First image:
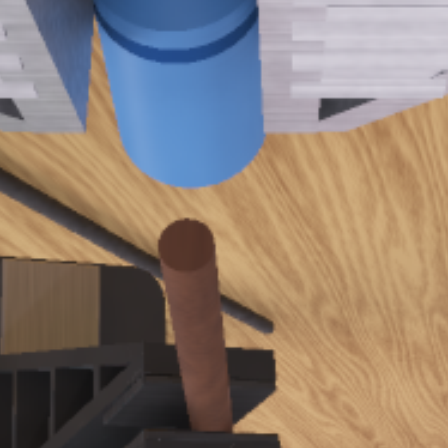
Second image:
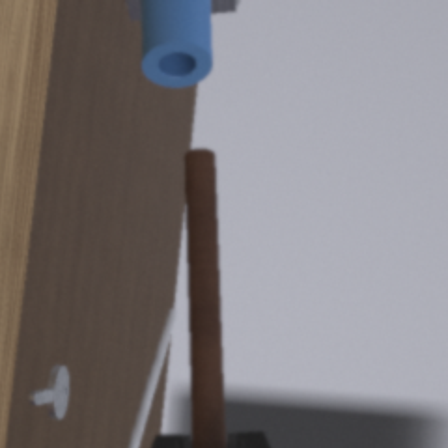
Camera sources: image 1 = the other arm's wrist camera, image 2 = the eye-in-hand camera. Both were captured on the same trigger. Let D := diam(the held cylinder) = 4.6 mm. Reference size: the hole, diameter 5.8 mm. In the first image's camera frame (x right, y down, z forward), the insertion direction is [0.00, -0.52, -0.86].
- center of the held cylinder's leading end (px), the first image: (186, 245)
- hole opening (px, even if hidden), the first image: (193, 119)
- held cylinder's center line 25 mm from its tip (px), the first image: (200, 344)
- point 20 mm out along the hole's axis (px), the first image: (205, 226)
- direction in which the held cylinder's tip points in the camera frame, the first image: [0.00, -0.52, -0.86]
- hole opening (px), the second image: (177, 65)
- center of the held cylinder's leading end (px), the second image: (199, 156)
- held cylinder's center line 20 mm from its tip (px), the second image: (203, 283)
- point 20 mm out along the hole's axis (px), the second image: (180, 184)
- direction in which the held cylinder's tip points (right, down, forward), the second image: [-0.02, -0.97, 0.23]
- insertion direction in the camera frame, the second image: [-0.02, -0.97, 0.23]
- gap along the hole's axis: 16.5 mm
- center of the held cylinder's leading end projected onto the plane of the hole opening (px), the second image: (196, 58)
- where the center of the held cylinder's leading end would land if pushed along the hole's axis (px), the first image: (174, 157)
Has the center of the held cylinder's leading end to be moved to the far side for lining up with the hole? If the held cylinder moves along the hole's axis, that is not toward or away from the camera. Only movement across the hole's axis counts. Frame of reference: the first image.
yes
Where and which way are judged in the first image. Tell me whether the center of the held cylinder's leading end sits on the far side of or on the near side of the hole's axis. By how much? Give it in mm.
2.8 mm to the near side
